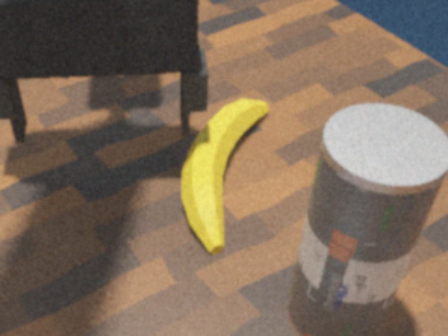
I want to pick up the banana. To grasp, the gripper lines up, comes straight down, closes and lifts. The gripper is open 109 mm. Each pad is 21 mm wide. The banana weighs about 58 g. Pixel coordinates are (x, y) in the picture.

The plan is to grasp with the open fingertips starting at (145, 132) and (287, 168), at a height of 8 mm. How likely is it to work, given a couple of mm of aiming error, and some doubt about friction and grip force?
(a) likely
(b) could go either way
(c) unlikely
a
